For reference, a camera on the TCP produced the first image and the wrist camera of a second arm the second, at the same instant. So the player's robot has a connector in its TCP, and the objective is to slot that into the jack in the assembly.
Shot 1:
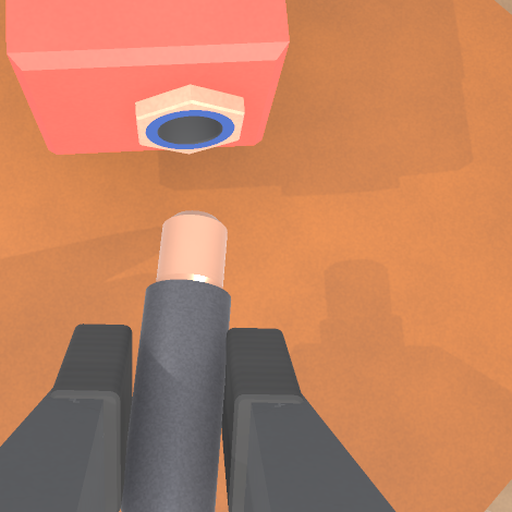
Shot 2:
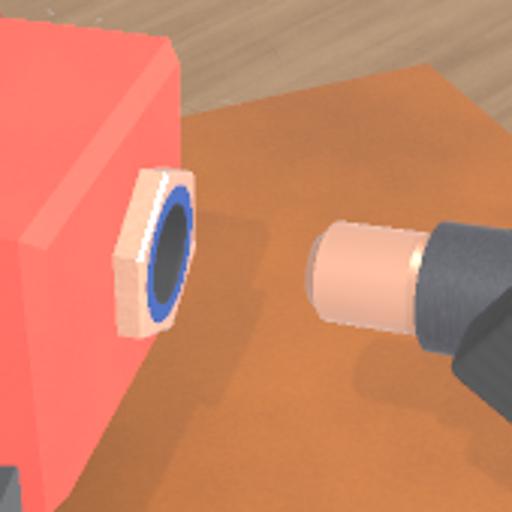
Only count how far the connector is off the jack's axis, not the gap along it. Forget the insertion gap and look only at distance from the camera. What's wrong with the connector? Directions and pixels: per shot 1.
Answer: Too close to the camera.
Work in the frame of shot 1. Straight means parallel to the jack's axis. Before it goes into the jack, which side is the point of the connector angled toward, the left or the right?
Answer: It's angled toward the right.
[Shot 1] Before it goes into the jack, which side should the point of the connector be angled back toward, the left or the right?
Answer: It should be angled back toward the left.
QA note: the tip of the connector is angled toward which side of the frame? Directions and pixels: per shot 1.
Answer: Right
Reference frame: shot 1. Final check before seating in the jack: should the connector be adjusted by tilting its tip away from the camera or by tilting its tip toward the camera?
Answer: It should be adjusted by tilting its tip 10° toward the camera.
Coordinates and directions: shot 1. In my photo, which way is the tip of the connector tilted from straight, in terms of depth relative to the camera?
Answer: Away from the camera
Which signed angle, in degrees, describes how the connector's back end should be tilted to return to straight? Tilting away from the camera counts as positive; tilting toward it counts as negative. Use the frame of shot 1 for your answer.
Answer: +10°
